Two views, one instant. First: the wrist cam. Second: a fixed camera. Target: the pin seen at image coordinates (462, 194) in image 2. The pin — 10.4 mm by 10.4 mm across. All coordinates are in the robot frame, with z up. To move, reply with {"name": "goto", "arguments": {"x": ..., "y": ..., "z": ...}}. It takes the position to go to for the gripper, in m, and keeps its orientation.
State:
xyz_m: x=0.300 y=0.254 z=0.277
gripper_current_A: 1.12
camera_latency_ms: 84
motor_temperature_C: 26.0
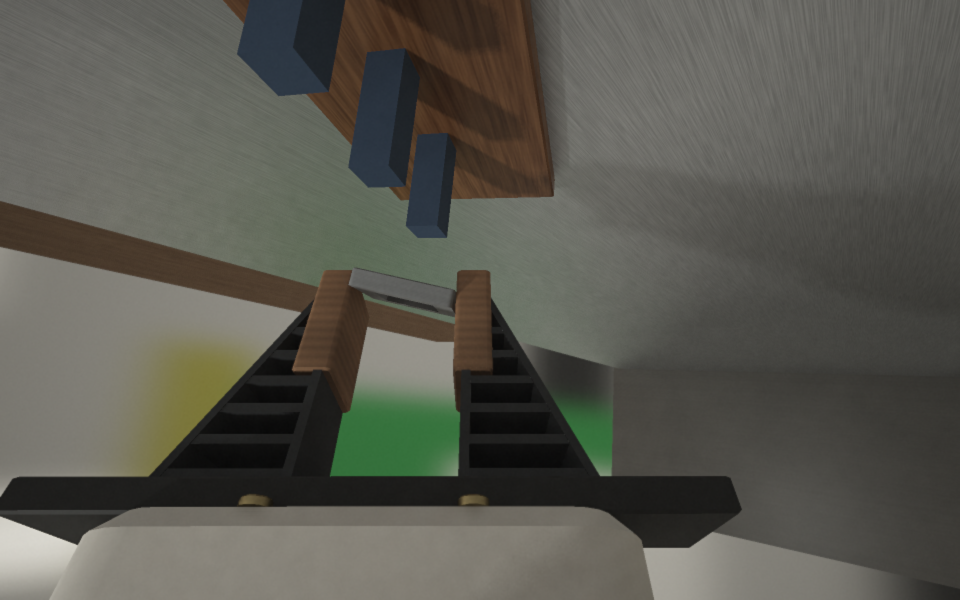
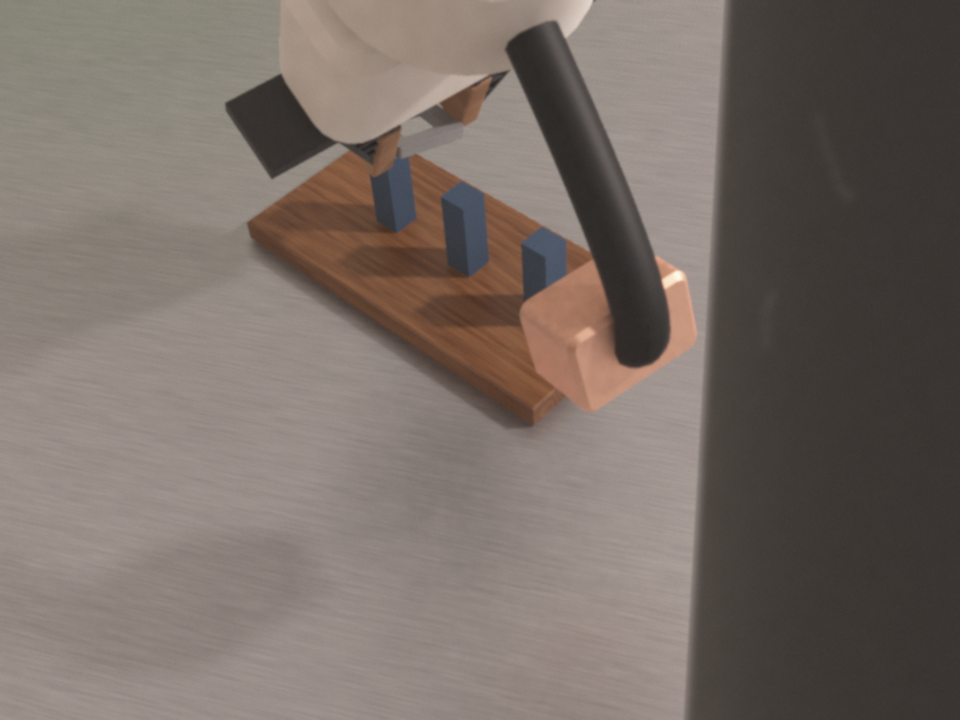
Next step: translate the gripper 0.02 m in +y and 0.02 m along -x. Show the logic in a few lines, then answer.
Now at x=0.300 y=0.254 z=0.277
Move by x=-0.020 y=0.020 z=0.000
x: 0.300 - 0.020 = 0.280
y: 0.254 + 0.020 = 0.274
z: 0.277 + 0.000 = 0.277
=> {"name": "goto", "arguments": {"x": 0.280, "y": 0.274, "z": 0.277}}
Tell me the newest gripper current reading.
1.12 A
